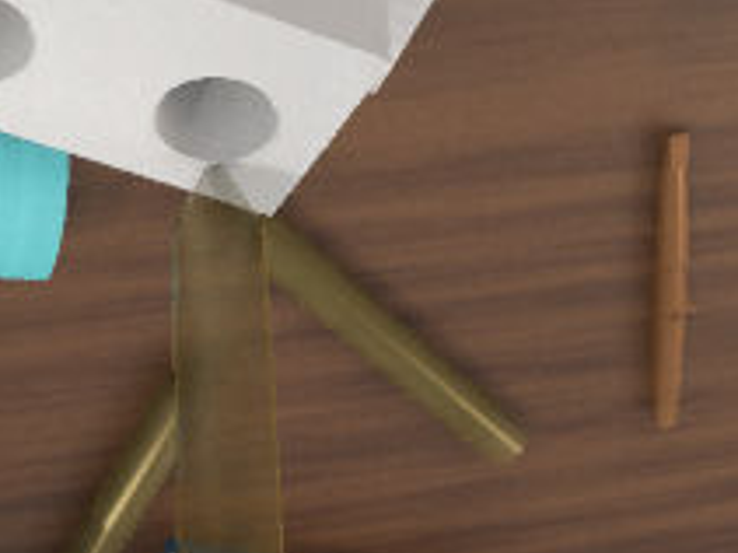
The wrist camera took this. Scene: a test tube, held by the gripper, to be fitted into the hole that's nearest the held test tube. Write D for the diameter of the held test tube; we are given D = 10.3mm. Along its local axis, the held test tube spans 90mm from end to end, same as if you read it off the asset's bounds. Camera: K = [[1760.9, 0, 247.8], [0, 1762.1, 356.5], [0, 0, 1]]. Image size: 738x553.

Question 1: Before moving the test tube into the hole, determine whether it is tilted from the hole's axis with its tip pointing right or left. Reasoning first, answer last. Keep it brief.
Tip at [215, 171]
30 mm back along its center line: [224, 389]
If it were straight, that would be at [211, 391]
The difference has a component of 12.5 px right
At about 9.66 px/mm, that's 12.5 / 9.66 = 1.3 mm
Its rear end leans asin(1.3 / 30) = 2° that way, so its tip points left
Answer: left
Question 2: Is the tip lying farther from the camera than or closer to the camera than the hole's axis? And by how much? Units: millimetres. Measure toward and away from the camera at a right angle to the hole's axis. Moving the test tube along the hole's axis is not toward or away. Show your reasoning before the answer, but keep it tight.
Tip at [215, 171], hole at [215, 124]
Gap along the axis ≈ 0.2 mm
Pushed straight in, it lands at [215, 170]
Its miss has a component of 46.2 px farther from the camera
Scale that way ≈ 6.04 px/mm
Offset = 46.2 / 6.04 = 7.6 mm
Answer: farther, 7.6 mm
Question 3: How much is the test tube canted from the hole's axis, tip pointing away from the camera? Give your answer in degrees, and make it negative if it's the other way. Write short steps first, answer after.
Tip at [215, 171]
30 mm back along its center line: [224, 389]
If it were straight, that would be at [211, 391]
The difference has a component of 1.9 px closer to the camera
At about 5.43 px/mm, that's 1.9 / 5.43 = 0.3 mm
Its rear end leans asin(0.3 / 30) = 1° that way, so its tip points farther from the camera
Answer: 1
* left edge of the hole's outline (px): [153, 123]
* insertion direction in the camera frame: [0.00, -0.82, 0.58]
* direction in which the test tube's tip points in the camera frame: [-0.04, -0.81, 0.59]
